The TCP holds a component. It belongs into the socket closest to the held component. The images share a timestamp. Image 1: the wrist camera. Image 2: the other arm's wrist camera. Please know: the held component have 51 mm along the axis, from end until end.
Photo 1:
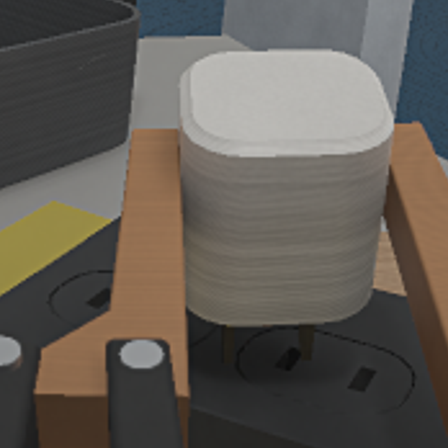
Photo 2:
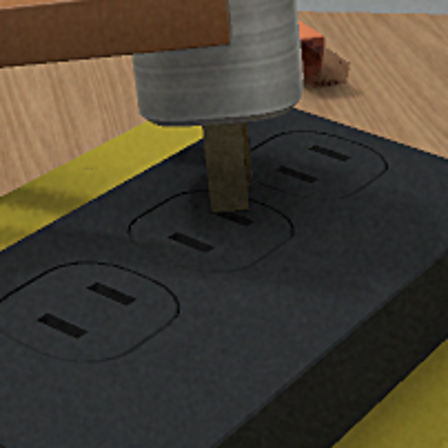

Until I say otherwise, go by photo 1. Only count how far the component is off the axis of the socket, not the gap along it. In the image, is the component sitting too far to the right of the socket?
No

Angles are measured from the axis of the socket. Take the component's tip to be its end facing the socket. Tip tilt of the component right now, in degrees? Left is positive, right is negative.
-3.0°

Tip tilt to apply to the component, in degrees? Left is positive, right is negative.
+3.0°

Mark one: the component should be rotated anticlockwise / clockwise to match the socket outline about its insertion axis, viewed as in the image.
clockwise

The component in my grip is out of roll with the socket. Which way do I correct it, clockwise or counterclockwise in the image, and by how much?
Clockwise, by 27.7°.

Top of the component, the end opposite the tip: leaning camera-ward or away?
Camera-ward
